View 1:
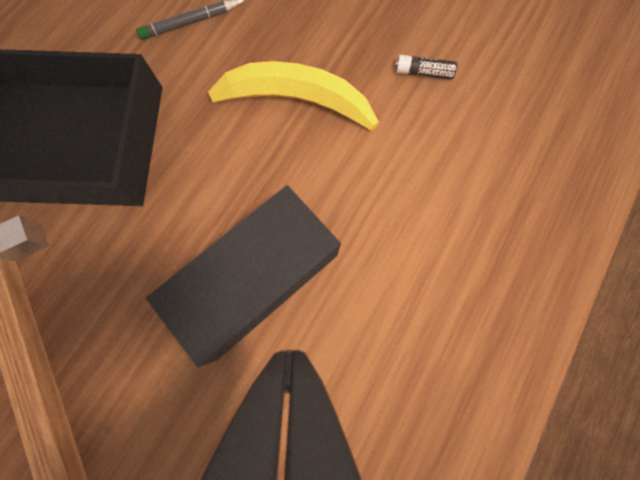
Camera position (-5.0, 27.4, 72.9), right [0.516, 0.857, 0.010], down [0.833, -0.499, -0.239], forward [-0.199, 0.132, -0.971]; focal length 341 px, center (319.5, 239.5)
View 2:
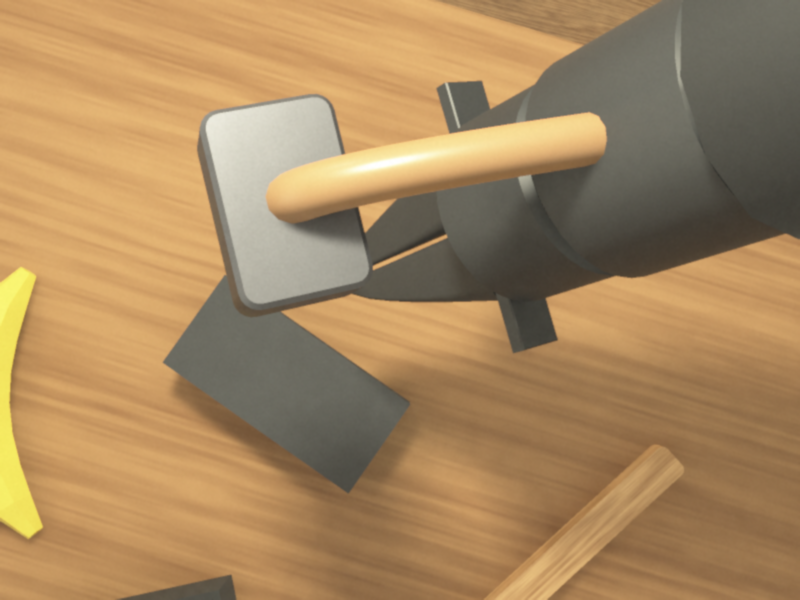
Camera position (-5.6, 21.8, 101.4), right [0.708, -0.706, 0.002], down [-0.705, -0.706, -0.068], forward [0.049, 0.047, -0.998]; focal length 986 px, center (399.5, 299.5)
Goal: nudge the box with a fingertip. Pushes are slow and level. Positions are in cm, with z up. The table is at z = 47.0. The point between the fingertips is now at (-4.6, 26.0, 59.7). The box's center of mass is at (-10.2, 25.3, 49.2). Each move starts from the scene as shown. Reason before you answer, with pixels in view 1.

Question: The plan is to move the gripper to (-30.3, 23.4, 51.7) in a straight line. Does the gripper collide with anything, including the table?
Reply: Path of the gripper's tip: (290, 353) to (93, 49)
Height above the table: 12.7 cm to 4.7 cm
Nothing is in the way.
Answer: No

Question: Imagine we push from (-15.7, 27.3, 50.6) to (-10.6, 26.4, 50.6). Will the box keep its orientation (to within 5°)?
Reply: Center of mass: (251, 274)
Path: (236, 189) to (260, 257)
Looking along the push, its line passes 1.1 cm left of the center of mass.
Pushing on the left turns it clockwise.
Answer: No.

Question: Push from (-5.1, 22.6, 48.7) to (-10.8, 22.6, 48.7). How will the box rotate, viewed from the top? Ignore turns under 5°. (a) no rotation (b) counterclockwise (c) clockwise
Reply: Center of mass: (251, 274)
Path: (253, 360) to (215, 287)
Looking along the push, its line passes 2.7 cm left of the center of mass.
Pushing on the left turns it clockwise.
Answer: c

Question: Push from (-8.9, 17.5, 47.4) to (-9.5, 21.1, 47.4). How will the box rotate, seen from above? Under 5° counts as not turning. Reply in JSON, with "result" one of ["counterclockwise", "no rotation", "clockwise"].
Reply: Center of mass: (251, 274)
Path: (168, 349) to (210, 315)
Looking along the push, its line passes 0.1 cm right of the center of mass.
That leaves almost no lever to turn it.
Answer: {"result": "no rotation"}
